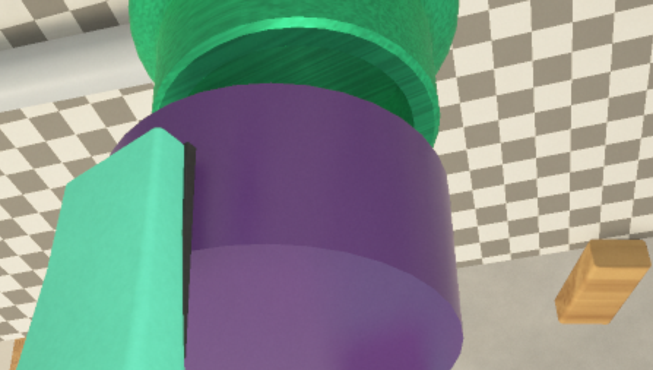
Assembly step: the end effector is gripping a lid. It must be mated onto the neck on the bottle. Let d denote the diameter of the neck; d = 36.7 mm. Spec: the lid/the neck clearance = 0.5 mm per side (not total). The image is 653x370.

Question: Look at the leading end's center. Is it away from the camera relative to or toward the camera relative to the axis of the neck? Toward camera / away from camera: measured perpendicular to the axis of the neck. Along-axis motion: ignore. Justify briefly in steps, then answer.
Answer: Leading end at [274, 208], neck at [295, 139]
Gap along the axis ≈ 10.2 mm
Pushed straight on, it lands at [274, 145]
Its miss has a component of 6.5 px away from the camera
Scale that way ≈ 5.38 px/mm
Offset = 6.5 / 5.38 = 1.2 mm
Answer: Away
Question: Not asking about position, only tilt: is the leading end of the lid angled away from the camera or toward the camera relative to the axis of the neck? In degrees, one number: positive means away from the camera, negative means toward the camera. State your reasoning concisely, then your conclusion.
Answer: If it were straight, the lid would be seen about 52° from end-on
It's seen about 53° from end-on
Its back end leans 53 - 52 = 1° away from the camera, so its leading end points toward the camera
Answer: -1
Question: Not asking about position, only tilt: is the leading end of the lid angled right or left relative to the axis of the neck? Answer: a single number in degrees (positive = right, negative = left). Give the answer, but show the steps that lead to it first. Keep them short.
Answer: Leading end at [274, 208]
10 mm back along its center line: [272, 277]
If it were straight, that would be at [274, 276]
The difference has a component of 1.7 px left
At about 8.48 px/mm, that's 1.7 / 8.48 = 0.2 mm
Its back end leans asin(0.2 / 10) = 1° that way, so its leading end points right
Answer: 1
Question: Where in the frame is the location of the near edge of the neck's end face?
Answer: [295, 27]
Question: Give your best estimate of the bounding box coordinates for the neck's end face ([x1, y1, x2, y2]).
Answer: [156, 28, 434, 222]
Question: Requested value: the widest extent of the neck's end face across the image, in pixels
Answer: 278
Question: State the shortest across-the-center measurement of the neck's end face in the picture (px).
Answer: 194
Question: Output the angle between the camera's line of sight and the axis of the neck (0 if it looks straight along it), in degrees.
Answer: 48
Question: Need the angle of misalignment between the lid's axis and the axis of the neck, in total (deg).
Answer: 1
